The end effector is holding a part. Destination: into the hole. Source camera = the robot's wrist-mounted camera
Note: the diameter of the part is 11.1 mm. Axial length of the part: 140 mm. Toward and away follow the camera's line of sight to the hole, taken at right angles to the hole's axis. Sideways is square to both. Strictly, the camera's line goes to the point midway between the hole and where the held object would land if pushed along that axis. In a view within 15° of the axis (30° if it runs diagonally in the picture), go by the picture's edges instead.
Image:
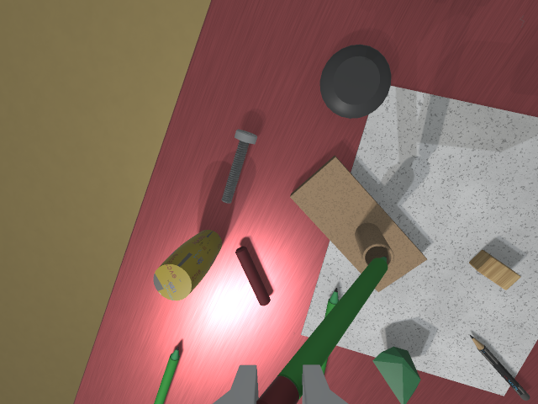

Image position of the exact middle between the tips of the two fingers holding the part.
[280, 386]

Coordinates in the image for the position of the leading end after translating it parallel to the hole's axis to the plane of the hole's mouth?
[385, 255]

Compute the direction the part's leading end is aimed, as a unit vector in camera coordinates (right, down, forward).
[0.60, -0.25, 0.76]

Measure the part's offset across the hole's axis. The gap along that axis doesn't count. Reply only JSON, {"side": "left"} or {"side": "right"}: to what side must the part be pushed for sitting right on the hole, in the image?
{"side": "left"}

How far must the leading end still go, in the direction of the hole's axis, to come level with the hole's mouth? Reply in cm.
0.27 cm

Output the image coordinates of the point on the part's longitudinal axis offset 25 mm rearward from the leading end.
[374, 272]

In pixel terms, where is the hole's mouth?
[378, 257]

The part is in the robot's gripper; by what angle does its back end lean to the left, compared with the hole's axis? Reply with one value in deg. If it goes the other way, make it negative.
26

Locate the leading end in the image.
[385, 256]

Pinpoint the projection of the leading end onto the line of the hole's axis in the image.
[379, 259]

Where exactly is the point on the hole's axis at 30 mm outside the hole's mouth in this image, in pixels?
[388, 278]
